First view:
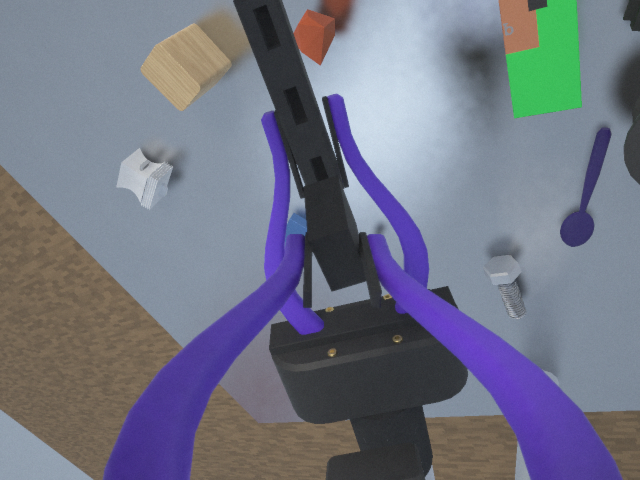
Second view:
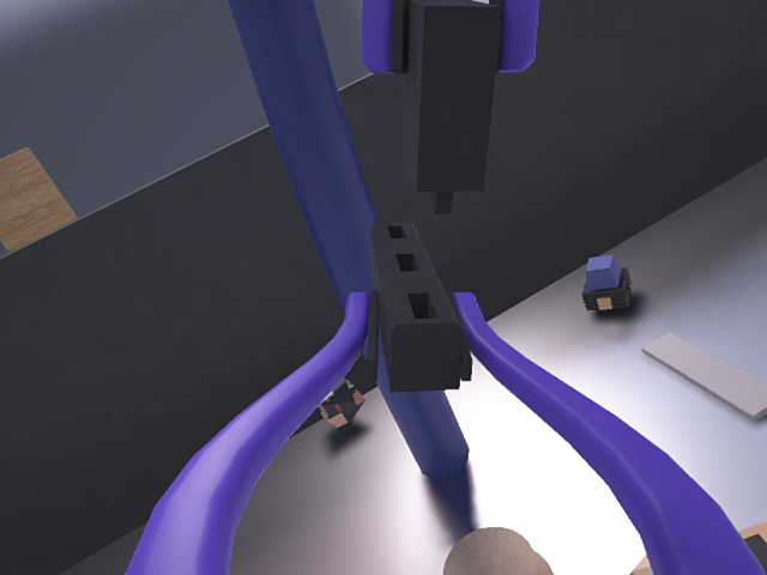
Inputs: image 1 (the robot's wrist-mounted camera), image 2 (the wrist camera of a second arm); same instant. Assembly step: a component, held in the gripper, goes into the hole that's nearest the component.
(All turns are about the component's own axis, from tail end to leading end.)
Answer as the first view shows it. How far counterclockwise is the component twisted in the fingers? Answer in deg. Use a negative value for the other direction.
20

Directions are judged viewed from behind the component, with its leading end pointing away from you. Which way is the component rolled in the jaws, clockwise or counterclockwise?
counterclockwise

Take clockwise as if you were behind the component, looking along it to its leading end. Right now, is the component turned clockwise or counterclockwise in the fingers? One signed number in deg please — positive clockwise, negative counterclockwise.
-20

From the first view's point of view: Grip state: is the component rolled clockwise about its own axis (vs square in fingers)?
no
